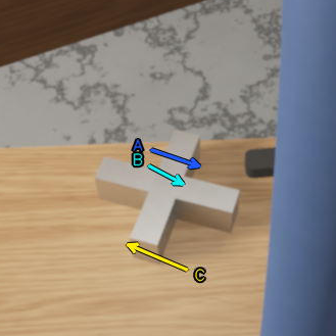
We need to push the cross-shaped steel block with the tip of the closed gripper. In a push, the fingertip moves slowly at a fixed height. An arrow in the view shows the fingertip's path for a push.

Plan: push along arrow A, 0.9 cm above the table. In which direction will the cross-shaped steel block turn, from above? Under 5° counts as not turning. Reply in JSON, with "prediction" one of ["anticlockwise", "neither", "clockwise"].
{"prediction": "clockwise"}
